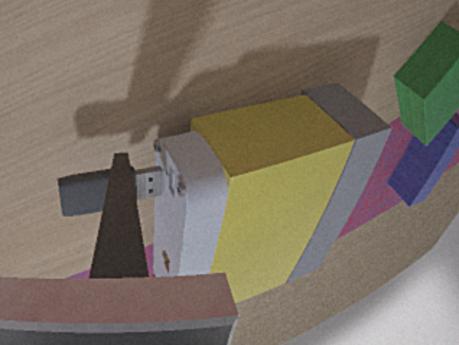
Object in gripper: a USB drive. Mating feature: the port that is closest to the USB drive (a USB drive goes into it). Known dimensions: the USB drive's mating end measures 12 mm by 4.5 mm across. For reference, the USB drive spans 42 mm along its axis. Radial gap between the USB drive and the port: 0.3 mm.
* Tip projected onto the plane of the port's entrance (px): (170, 178)

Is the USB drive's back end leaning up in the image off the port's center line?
Yes
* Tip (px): (161, 180)
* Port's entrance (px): (172, 182)

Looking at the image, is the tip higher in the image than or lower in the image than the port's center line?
Higher

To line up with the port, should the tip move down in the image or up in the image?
Down

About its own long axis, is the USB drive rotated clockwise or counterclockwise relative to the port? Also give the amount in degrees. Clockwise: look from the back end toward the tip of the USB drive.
15.0° counterclockwise

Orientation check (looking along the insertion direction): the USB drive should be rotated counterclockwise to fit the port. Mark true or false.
False
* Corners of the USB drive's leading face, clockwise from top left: (160, 165), (164, 169), (163, 195), (159, 190)
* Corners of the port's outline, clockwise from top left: (170, 166), (174, 175), (173, 196), (169, 188)
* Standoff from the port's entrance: 3.7 mm
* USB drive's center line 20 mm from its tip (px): (115, 188)
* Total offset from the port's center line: 2.1 mm
